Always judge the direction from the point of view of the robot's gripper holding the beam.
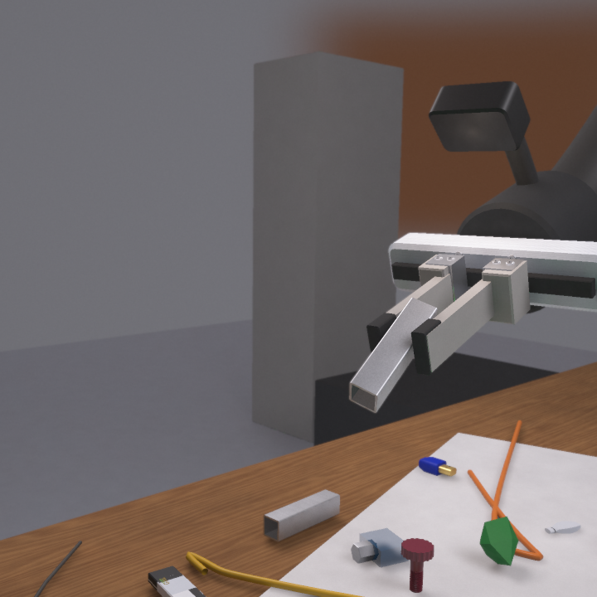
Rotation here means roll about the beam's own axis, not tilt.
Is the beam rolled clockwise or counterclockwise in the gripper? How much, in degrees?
22.7° counterclockwise
